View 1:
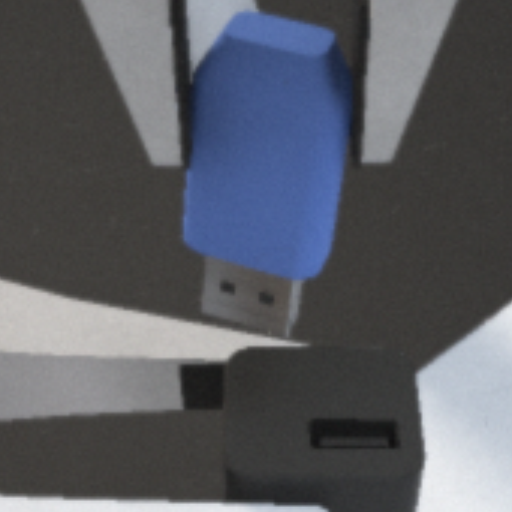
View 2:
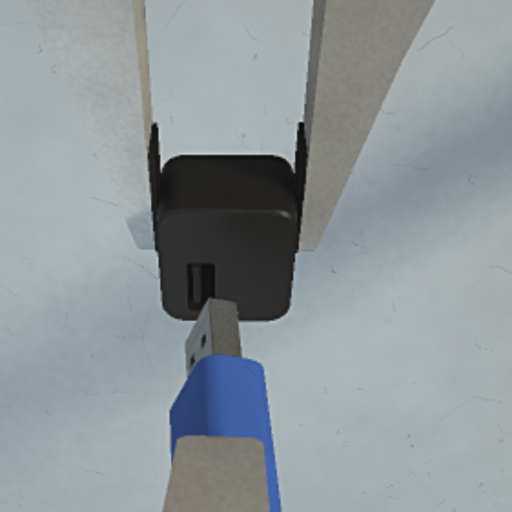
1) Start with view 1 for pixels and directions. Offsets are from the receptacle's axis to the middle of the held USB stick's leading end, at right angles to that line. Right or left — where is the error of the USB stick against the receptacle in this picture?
Left
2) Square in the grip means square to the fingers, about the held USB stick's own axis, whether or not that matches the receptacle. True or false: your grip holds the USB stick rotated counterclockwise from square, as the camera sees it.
False
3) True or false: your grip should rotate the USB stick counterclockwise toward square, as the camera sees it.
True
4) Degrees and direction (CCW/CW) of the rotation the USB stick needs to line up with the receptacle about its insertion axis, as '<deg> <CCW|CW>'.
19 CCW
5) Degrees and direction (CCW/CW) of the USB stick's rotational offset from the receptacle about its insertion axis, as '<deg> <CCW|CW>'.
19 CW
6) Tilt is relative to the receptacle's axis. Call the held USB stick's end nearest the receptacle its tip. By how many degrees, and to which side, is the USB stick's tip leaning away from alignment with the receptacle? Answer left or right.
4 degrees, left
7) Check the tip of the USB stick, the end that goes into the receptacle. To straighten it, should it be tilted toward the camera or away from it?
Away from it
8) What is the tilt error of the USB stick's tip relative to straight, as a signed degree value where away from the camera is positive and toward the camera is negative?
-5°
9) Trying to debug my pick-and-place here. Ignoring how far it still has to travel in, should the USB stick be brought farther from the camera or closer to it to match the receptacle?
Closer
